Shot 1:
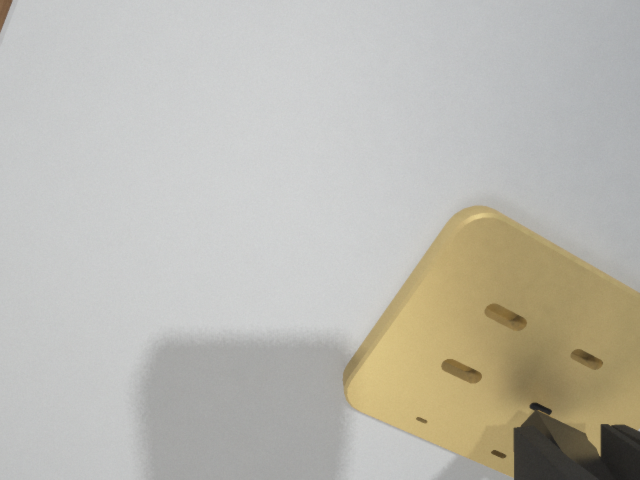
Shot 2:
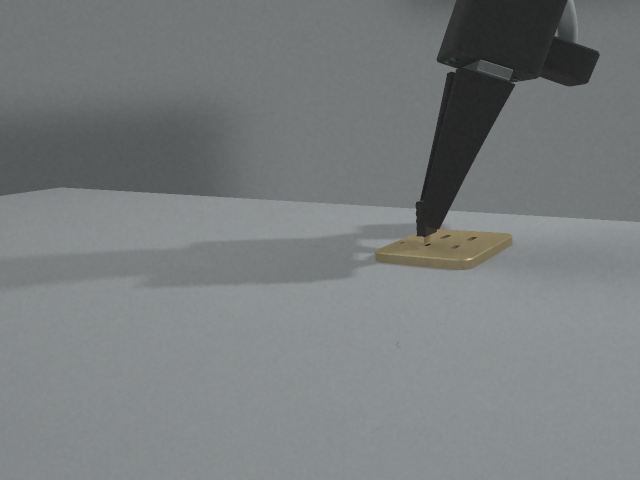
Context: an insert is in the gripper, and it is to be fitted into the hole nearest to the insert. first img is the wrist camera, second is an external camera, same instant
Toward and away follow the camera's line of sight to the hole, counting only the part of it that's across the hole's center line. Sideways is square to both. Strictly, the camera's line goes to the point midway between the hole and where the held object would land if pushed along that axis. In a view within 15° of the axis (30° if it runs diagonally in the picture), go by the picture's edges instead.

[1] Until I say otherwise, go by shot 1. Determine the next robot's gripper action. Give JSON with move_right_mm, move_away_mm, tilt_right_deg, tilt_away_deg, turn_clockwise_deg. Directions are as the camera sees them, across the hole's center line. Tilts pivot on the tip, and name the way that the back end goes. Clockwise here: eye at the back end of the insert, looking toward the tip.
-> {"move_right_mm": 0.2, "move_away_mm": -0.4, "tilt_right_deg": 0, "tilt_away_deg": 0, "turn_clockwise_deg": 0}

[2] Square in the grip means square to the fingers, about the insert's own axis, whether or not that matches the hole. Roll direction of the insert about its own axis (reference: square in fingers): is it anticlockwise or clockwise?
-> Clockwise
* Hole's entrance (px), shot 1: (540, 409)
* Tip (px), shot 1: (543, 415)
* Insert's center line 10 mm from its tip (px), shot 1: (561, 442)
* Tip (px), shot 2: (427, 242)
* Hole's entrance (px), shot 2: (427, 244)
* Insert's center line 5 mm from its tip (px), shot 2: (426, 234)
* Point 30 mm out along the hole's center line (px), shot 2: (426, 201)
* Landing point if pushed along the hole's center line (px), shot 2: (427, 244)
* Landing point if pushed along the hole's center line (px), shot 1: (540, 410)
